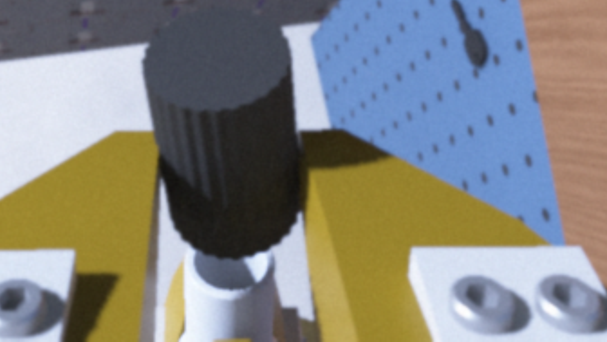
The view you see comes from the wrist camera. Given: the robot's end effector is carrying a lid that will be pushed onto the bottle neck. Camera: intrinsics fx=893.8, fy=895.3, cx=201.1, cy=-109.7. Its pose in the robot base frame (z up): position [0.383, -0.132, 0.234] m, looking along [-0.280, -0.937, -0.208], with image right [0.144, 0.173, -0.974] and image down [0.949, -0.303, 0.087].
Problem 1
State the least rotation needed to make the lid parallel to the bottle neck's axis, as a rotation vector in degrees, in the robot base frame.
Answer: [-5, -6, 6]
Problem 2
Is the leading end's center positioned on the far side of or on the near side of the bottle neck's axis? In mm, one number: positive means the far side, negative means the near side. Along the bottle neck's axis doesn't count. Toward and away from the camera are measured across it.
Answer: -2.1
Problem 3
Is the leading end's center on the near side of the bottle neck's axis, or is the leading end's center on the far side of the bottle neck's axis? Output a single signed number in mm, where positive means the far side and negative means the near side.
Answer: -2.1
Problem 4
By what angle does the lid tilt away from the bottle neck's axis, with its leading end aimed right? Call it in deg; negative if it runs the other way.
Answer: 6
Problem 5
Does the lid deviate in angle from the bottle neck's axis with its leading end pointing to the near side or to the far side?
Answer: far side
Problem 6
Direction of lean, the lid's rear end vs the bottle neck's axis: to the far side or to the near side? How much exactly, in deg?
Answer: near side, 8°
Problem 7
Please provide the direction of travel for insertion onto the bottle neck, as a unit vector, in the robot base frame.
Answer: [0.76, -0.65, -0.01]
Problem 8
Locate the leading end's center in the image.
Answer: (234, 201)
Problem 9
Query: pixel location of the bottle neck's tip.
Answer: (230, 260)
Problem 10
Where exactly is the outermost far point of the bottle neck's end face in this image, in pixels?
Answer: (230, 227)
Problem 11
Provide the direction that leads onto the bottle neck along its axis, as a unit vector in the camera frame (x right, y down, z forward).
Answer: [0.00, 0.92, 0.40]
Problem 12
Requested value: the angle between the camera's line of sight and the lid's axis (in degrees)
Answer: 39°
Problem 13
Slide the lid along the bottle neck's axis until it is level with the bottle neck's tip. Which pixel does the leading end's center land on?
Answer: (233, 271)
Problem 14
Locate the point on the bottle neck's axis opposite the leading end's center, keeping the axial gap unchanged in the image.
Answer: (231, 191)
